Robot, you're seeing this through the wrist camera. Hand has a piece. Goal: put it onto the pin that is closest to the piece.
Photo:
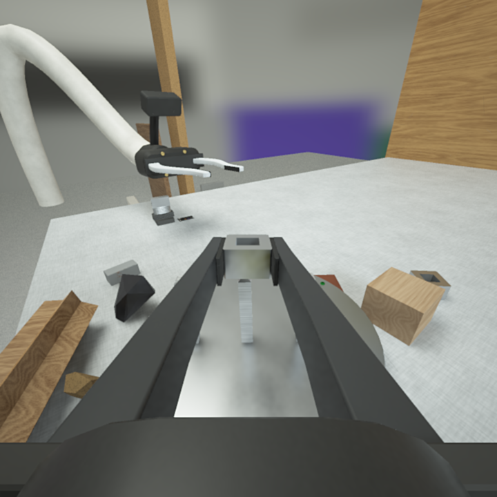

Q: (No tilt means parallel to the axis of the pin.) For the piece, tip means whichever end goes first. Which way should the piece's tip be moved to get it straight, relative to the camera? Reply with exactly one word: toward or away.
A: away
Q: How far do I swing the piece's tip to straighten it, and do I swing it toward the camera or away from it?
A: 8°, away from the camera
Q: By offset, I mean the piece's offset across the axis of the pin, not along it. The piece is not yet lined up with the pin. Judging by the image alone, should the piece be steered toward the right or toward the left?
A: Toward the left
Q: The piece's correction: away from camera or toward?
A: Away from the camera.
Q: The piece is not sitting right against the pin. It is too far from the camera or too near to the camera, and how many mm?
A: Too near to the camera, by 1.9 mm.
